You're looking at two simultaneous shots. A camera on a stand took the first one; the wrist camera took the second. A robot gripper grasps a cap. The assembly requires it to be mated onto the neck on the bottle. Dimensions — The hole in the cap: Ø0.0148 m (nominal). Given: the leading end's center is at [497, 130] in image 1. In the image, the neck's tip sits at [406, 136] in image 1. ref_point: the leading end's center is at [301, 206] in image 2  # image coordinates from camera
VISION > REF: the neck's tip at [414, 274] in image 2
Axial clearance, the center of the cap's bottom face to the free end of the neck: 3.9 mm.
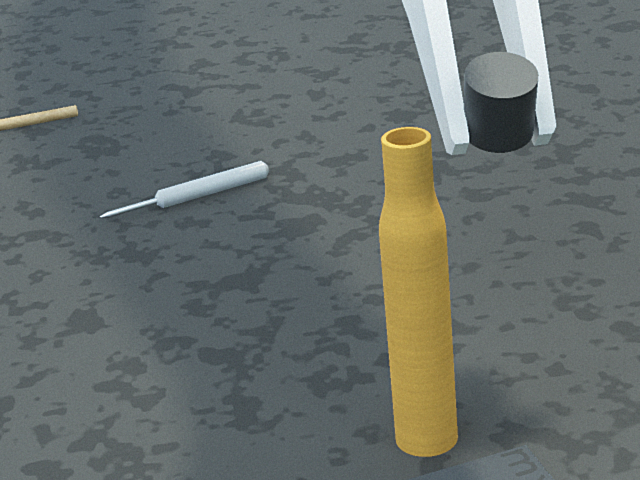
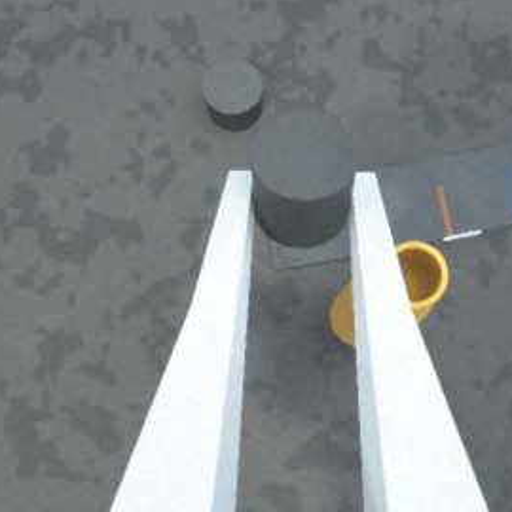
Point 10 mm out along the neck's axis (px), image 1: [403, 101]
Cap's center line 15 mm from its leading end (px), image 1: [501, 84]
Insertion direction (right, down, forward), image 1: [0.09, 0.88, 0.47]
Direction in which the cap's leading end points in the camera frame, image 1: [0.04, 0.71, 0.71]
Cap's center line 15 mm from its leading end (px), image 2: [304, 163]
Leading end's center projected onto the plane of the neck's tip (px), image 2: [300, 210]
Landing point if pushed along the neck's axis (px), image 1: [498, 144]

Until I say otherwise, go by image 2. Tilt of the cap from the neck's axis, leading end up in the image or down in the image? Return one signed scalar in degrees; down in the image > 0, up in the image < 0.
+17.3

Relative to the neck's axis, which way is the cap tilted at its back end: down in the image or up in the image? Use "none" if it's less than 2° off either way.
Up

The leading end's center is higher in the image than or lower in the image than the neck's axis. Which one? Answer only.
Higher

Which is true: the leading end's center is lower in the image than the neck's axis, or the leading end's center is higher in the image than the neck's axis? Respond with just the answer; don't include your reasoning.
Higher
